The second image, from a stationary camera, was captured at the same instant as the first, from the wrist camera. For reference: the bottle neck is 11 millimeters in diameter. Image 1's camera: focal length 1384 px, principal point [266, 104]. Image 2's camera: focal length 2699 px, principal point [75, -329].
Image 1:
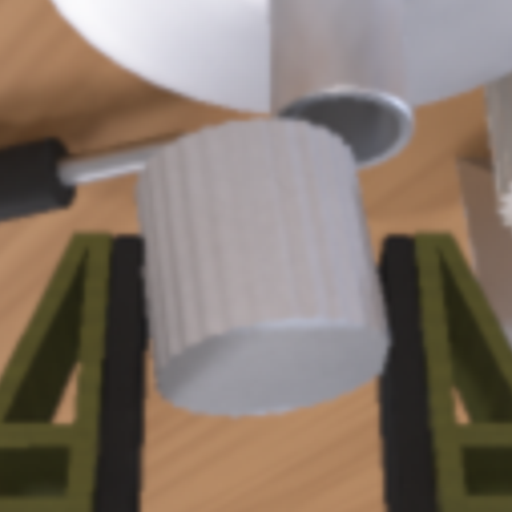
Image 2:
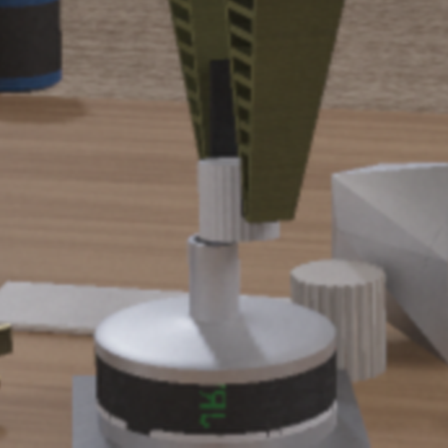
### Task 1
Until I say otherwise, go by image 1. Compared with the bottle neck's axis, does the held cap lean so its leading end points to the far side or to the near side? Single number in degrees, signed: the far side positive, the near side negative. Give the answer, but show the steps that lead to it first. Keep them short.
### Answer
If it were straight, the held cap would be seen about 57° from end-on
It's seen about 60° from end-on
Its rear end leans 60 - 57 = 3° to the far side, so its leading end points to the near side
Answer: -3
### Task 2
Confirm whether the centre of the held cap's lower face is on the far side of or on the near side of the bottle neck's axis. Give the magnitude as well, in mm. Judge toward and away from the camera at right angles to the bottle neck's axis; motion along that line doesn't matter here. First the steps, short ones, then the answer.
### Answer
Image 1: leading end at [245, 179], bottle neck at [342, 132]
Image 2: leading end at [239, 236], bottle neck at [213, 238]
Let g be the gap along the axis, d the offset away from image 1's camera, and s the offset to the right in image 1
s ≈ -7.6 mm
In image 1 it looks 3.2 mm out along the axis: 0.82 g + 0.58 d + 0.03 s = 3.2
In image 2 it looks 5.6 mm across the axis (right is positive): 0.92 d - 0.38 s = 5.6
Solving: g = 2.1 mm, d = 2.9 mm
Answer: far side, 2.9 mm
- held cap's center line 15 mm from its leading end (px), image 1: [272, 358]
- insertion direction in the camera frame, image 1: [-0.01, -0.80, 0.59]
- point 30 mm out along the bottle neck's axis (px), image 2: [210, 102]
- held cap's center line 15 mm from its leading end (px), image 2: [238, 166]
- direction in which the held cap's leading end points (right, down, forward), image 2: [0.01, 1.00, -0.08]
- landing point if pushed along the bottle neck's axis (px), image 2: [239, 246]
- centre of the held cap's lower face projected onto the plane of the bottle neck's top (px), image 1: [245, 156]
